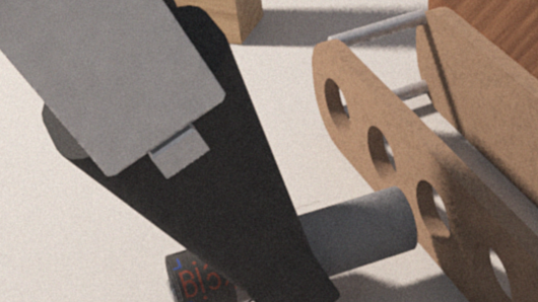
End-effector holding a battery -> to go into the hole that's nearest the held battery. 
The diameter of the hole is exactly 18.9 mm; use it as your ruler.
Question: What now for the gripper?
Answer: Swing the battery's tail end 2.6° down in the image and 2.5° towards the camera, pivoting on its leading end. Move the battery 1 mm down in the image and 1 mm away from the camera. Then slide it straight in.
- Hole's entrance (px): [432, 212]
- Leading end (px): [404, 217]
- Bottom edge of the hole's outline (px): [444, 243]
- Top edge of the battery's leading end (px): [394, 186]
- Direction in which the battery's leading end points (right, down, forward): [0.92, -0.28, 0.28]
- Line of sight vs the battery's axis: 72.3°
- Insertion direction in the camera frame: [0.89, -0.32, 0.33]
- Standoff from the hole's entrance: 9 mm
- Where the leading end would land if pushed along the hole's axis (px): [432, 207]
